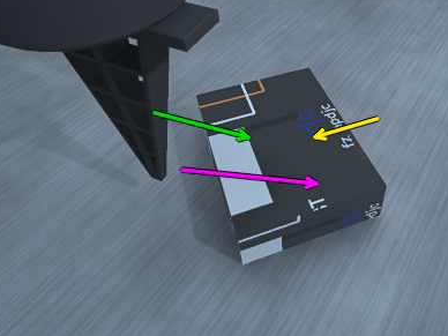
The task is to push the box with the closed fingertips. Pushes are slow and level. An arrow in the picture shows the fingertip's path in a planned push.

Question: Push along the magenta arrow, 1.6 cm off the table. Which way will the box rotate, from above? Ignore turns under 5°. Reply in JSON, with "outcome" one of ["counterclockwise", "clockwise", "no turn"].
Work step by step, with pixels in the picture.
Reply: The push goes from (181, 169) to (315, 183).
In the picture, it goes mostly right.
The center of mass is at (281, 150).
The push's line passes below the center of mass.
Pushing right, below the center of mass, turns it counterclockwise.
Answer: {"outcome": "counterclockwise"}
